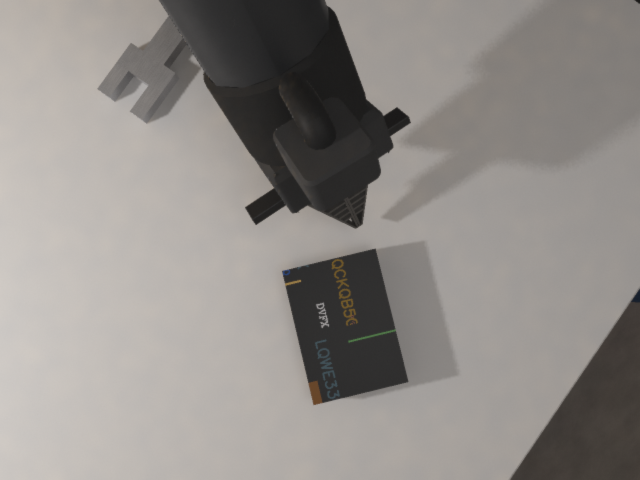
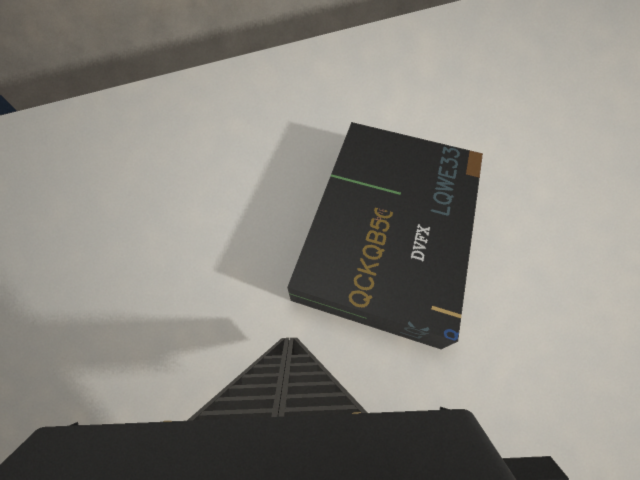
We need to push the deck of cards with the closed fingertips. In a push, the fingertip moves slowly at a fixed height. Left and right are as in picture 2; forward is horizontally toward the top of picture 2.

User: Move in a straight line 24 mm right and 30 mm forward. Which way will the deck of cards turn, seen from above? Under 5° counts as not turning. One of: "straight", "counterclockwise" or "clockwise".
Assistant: straight

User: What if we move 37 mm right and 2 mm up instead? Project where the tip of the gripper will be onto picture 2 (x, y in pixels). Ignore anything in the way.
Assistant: (388, 345)
